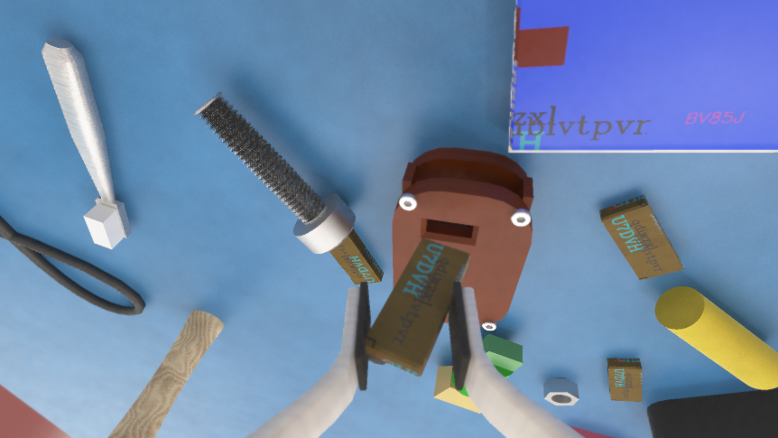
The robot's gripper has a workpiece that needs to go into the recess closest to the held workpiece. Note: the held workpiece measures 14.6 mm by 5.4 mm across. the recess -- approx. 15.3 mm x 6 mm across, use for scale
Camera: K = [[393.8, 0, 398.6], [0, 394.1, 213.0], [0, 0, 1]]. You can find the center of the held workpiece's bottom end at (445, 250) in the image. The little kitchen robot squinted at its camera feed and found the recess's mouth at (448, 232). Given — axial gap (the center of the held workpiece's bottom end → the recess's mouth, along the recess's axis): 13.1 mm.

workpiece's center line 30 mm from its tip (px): (403, 335)
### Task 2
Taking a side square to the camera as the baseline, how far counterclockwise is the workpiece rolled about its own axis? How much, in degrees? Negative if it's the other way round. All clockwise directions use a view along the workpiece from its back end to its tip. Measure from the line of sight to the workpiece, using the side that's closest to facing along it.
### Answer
+13
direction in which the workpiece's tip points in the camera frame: [0.42, -0.63, 0.65]
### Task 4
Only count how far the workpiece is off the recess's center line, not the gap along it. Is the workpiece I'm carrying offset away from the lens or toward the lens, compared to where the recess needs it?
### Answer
It's offset toward the lens.
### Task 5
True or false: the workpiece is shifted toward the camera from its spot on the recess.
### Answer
True
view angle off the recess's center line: 46°
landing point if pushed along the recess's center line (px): (451, 219)
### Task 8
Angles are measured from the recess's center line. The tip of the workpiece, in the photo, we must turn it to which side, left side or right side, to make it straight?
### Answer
left
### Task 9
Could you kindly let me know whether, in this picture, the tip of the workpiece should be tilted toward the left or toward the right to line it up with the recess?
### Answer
The tip should be tilted toward the left.
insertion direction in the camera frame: [0.21, -0.67, 0.71]
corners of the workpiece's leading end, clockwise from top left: (425, 238), (468, 253), (466, 262), (424, 247)
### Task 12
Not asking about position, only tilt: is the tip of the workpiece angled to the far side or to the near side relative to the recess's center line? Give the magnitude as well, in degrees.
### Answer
near side, 1°
